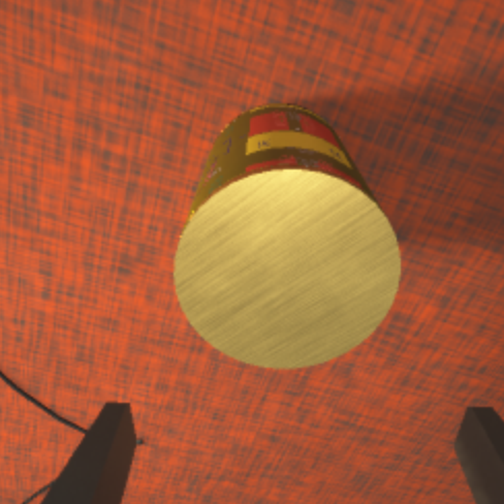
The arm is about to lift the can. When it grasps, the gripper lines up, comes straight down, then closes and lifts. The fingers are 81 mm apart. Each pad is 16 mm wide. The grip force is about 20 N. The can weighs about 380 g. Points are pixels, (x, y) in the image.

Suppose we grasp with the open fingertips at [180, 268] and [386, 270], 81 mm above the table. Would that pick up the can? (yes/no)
yes
